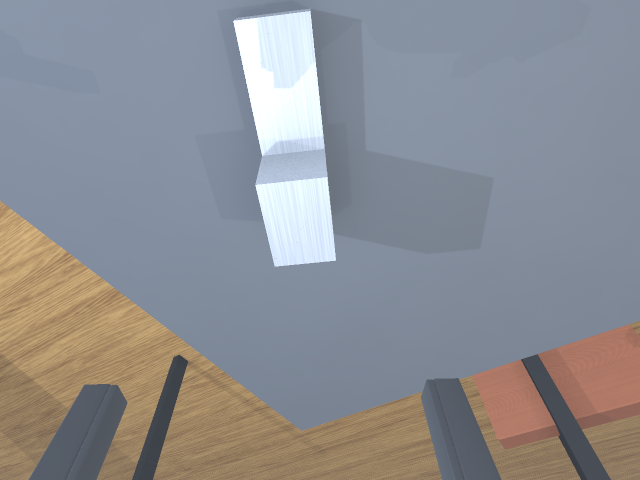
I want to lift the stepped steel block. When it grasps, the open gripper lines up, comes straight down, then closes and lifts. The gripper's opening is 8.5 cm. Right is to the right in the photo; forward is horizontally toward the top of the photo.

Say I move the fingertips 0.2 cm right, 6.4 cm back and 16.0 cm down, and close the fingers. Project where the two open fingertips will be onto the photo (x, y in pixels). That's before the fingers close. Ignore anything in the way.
[240, 238] and [356, 237]

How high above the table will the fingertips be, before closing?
1.8 cm

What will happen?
It slips out as the fingers close.

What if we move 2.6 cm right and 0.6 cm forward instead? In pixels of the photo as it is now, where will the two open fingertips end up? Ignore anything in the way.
[211, 379] and [517, 374]

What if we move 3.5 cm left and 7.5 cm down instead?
[109, 237] and [302, 236]

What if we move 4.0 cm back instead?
[160, 457] and [404, 452]

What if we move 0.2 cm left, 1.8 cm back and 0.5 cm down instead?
[142, 409] and [405, 404]
